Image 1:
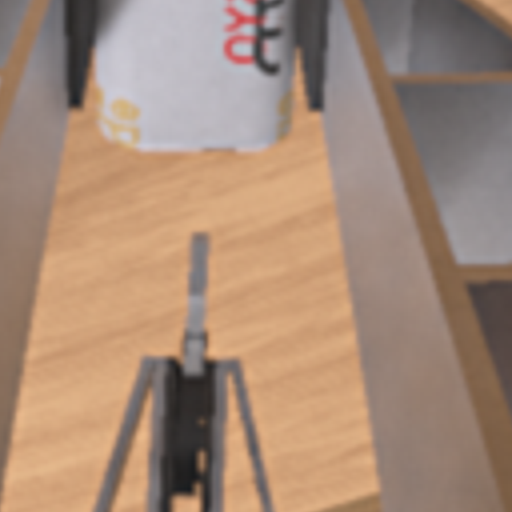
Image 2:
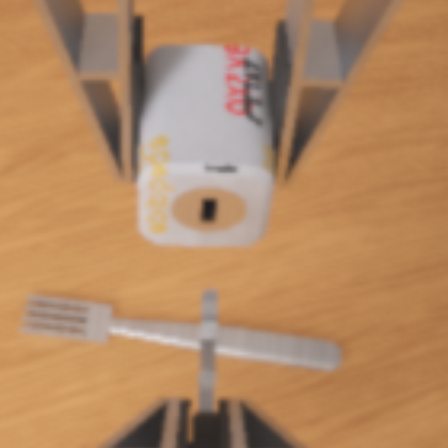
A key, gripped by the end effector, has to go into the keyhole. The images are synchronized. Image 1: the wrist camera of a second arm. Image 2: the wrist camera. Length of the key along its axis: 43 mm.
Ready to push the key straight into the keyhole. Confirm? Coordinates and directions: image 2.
No. Twist the key 2.3 deg clockwise, as seen from its back end. Move the key 3 mm away from the camera. Then guide it straight in.
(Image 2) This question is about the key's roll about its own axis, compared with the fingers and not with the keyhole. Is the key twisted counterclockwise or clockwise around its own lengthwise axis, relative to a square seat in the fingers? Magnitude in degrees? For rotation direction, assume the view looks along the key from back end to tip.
Hard to tell from this view: somewhere between 20.0 deg clockwise and 12.0 deg counterclockwise. I'd look again from closer, or from another side.
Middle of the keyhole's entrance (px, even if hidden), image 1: (201, 103)
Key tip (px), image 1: (200, 237)
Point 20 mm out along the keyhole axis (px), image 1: (199, 237)
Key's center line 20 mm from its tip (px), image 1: (194, 352)
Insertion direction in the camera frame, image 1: [0.01, -0.89, -0.45]
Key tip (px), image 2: (210, 293)
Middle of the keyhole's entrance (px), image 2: (208, 210)
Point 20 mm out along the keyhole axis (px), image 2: (208, 316)
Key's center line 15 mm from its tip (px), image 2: (207, 383)
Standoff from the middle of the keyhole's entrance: 18 mm
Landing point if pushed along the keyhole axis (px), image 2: (210, 199)
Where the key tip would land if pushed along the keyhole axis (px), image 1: (202, 117)
